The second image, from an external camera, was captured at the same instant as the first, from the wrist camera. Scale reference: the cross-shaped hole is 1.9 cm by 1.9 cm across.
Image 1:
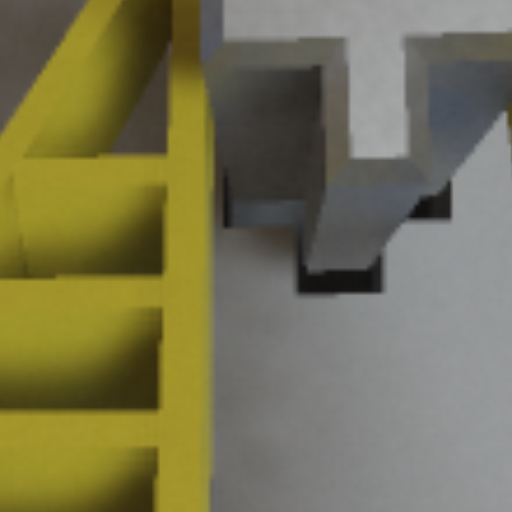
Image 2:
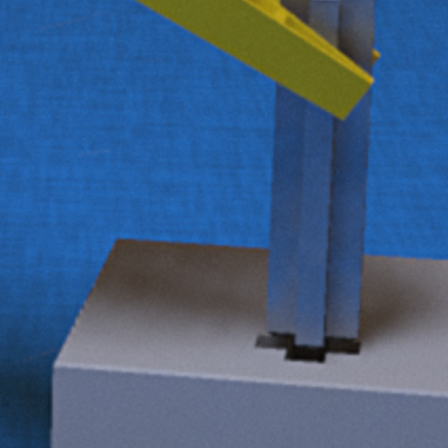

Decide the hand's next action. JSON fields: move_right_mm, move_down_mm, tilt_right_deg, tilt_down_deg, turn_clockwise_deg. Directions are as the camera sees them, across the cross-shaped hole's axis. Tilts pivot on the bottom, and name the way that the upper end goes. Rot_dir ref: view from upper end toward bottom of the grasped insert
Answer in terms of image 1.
{"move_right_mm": 0.3, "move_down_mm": 0.6, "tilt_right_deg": 0, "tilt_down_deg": 0, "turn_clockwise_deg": 0}
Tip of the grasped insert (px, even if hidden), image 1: (333, 171)
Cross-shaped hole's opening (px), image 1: (337, 180)
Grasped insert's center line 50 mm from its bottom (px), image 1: (359, 66)
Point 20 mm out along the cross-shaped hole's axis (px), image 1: (345, 150)
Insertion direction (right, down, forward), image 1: [0.08, 0.27, 0.96]
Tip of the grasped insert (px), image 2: (312, 336)
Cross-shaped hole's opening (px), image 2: (308, 345)
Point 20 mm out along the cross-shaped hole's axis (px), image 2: (312, 240)
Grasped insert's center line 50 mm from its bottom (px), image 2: (324, 70)
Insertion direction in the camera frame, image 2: [0.00, 0.97, 0.26]
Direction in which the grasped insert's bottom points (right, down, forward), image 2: [0.00, 0.97, 0.26]
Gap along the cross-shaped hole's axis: 1.6 mm
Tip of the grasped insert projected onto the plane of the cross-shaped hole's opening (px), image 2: (311, 344)
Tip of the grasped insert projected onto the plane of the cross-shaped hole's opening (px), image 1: (333, 173)
